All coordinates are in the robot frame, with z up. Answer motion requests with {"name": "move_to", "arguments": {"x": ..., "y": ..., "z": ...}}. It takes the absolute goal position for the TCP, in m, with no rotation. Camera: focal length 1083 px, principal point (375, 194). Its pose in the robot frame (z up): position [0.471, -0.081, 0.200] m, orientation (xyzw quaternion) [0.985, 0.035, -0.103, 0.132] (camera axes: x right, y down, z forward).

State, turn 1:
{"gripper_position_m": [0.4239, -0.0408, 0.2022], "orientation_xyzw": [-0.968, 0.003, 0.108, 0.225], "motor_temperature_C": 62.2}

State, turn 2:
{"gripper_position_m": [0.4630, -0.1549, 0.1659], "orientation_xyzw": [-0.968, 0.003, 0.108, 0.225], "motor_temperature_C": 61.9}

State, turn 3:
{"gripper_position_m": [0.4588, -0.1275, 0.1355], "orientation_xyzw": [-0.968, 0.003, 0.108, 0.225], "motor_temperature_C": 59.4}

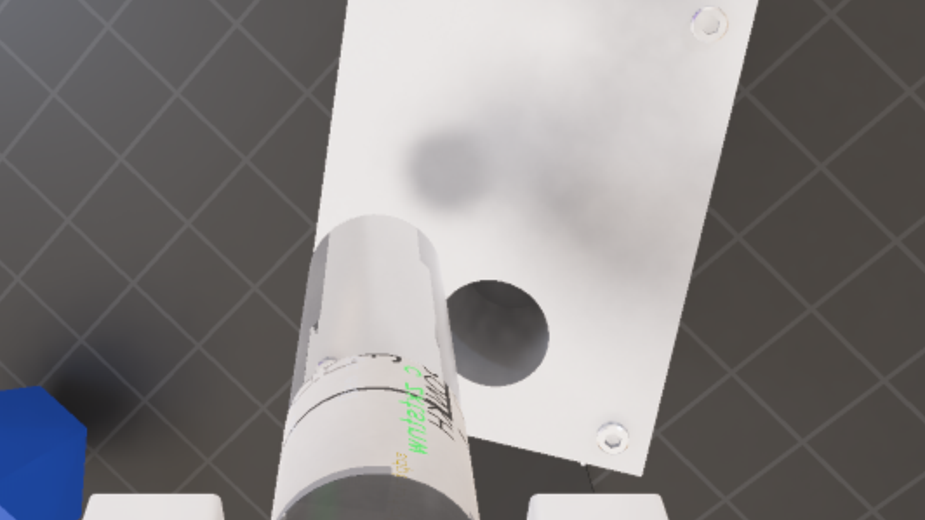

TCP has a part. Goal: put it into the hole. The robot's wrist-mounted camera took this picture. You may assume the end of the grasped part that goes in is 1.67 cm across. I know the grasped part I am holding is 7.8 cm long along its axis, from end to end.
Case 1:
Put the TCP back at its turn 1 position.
{"name": "move_to", "arguments": {"x": 0.4239, "y": -0.0408, "z": 0.2022}}
